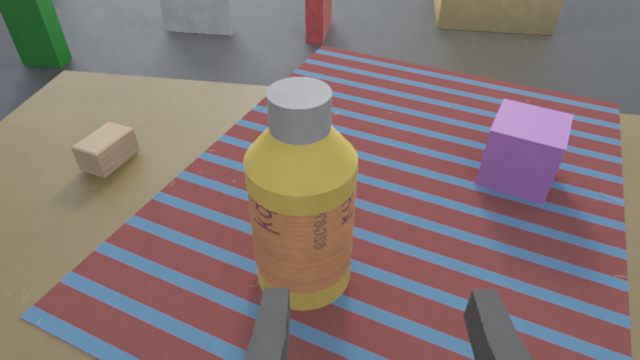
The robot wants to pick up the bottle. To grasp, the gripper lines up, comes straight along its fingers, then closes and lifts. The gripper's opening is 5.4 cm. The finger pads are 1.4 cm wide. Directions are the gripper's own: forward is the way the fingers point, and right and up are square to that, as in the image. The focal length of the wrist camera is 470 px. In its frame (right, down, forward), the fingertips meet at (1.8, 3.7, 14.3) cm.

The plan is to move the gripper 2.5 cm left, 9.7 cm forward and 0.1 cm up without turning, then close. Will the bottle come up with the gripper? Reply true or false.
true
